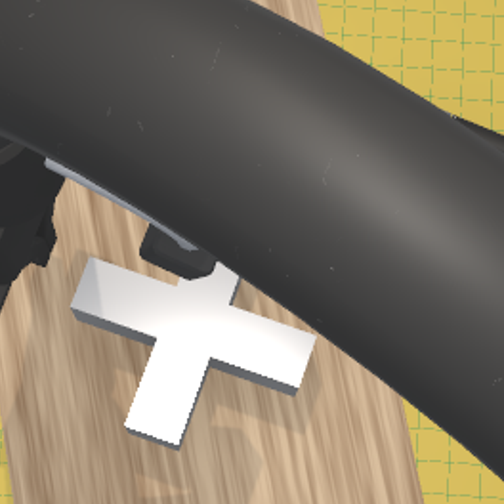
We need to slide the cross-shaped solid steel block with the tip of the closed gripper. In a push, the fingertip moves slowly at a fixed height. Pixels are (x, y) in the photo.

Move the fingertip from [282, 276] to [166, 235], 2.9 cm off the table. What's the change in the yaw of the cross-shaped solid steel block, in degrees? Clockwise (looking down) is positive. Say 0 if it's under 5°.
-37
